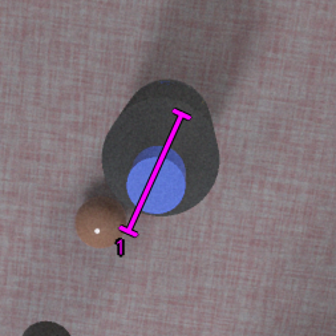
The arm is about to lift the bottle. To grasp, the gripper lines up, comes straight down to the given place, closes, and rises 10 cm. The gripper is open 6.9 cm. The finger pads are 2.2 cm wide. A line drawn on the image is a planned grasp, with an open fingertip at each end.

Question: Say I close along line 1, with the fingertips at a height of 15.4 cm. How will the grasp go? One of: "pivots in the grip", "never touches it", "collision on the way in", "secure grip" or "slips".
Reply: secure grip
